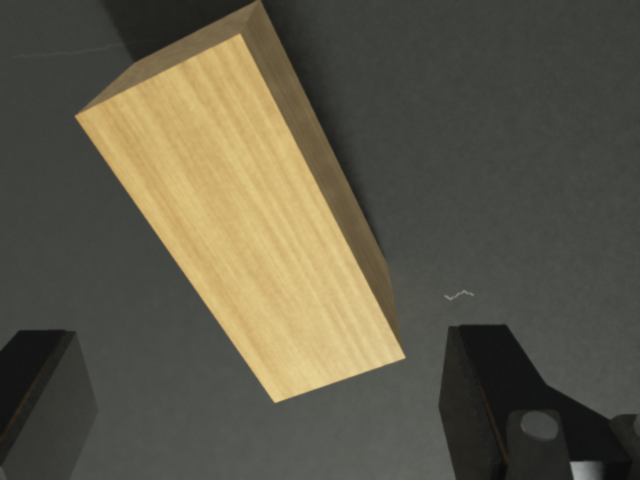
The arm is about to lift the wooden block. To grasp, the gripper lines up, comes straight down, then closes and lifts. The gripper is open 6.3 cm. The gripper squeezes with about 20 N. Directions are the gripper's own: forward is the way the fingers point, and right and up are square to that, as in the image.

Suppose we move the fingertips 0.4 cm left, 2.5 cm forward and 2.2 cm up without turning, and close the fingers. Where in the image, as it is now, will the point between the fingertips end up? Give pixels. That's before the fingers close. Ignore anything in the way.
[247, 196]

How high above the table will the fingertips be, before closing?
1.9 cm

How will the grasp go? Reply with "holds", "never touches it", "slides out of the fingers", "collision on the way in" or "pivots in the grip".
holds

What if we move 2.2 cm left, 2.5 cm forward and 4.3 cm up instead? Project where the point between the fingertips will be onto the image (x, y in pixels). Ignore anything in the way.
[135, 94]

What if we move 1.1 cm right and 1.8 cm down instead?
[327, 438]

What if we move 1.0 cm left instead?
[207, 370]
